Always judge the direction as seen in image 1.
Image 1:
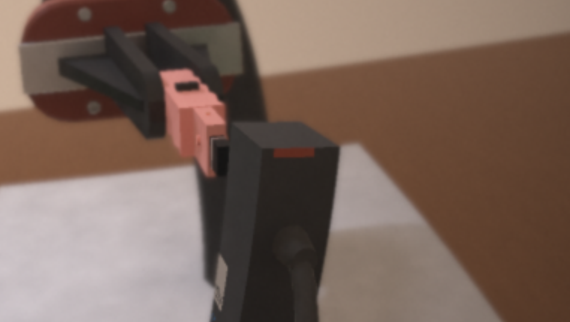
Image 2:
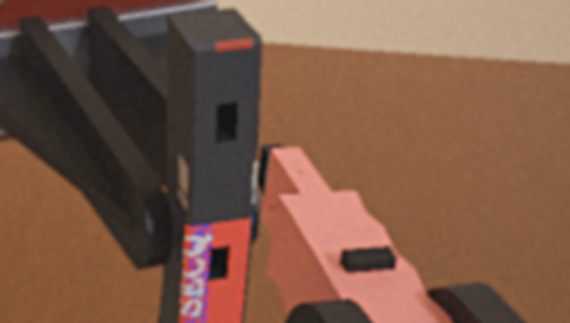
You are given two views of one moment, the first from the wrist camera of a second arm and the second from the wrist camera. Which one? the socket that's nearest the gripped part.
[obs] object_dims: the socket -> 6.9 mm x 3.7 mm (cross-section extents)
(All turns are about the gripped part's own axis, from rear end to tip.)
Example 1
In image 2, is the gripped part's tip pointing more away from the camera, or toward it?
Away
